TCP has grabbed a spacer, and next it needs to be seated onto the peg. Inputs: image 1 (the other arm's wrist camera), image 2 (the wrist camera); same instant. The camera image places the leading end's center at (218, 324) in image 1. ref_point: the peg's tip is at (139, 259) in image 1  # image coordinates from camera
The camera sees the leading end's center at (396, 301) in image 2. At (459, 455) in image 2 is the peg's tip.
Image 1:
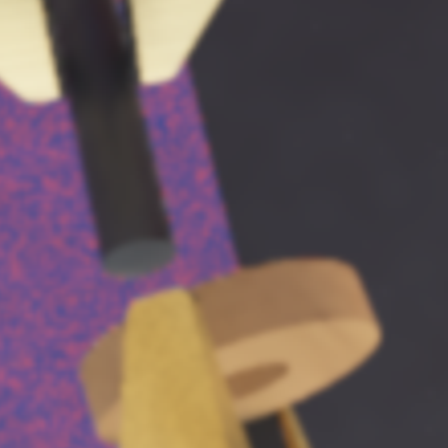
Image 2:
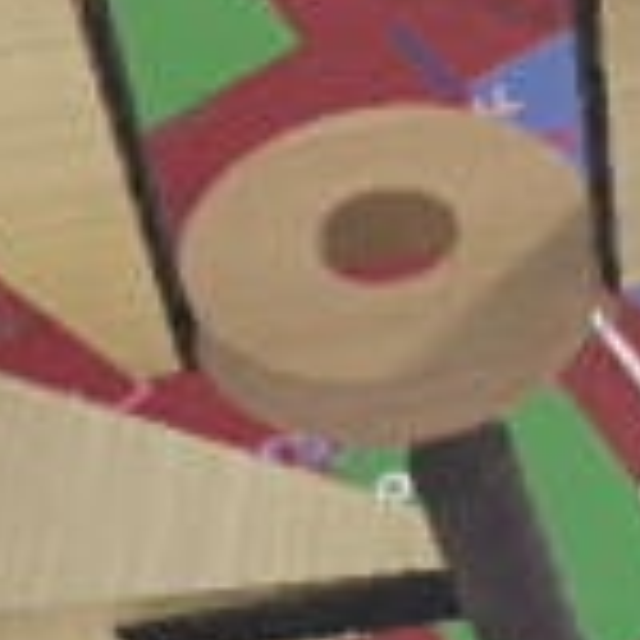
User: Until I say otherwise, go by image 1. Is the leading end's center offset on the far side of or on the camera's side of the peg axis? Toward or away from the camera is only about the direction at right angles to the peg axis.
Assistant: Camera's side
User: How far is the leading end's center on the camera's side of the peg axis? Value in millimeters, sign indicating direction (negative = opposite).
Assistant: 2
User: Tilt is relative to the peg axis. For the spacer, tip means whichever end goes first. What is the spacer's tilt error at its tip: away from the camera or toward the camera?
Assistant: The tip is off by 8° toward the camera.
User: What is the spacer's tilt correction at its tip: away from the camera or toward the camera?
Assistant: The tip needs 8° away from the camera.
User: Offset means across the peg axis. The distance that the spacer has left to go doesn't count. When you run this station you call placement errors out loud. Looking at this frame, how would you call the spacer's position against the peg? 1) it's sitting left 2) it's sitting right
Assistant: 2
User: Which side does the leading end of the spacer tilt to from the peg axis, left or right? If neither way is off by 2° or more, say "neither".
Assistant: Left
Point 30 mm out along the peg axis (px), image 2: (310, 70)
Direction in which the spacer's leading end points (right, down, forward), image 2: [0.07, 0.79, 0.61]
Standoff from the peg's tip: 8 mm
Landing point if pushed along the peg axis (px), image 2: (432, 392)
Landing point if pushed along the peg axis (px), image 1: (195, 234)
